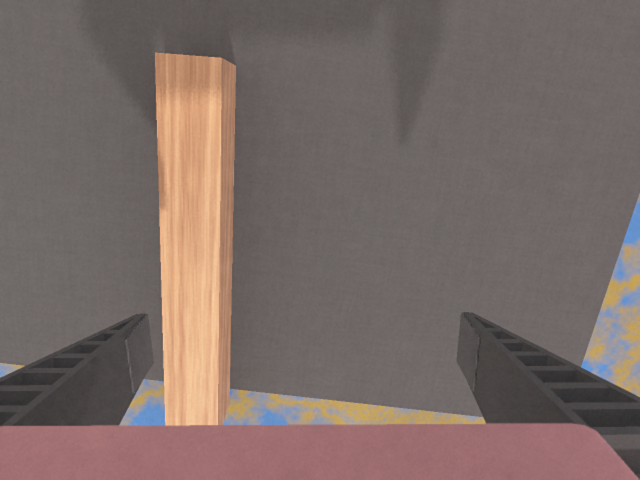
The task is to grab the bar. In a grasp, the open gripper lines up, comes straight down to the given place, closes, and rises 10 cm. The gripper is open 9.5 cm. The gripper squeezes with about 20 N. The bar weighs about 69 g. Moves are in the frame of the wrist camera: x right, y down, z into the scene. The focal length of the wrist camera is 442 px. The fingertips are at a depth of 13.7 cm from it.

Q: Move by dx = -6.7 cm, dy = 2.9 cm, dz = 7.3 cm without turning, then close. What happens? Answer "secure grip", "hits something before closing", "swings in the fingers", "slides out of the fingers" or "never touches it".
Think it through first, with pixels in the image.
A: Open fingertips: [69, 365] and [270, 364]
Their height above the table: 1.5 cm
Way in: clear.
The fingers overlap it by 1.3 cm from their tips.
Width at the pads: 2.7 cm
Once gripped, the pads press on it head-on.
Weight: about 69 g
Center of mass: [199, 261], 5.2 cm horizontally from the middle of where it's gripped
The pads can hold that.
Answer: secure grip

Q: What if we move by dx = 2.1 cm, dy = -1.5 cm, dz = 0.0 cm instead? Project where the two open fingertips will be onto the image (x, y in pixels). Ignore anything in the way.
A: [219, 289] and [526, 287]
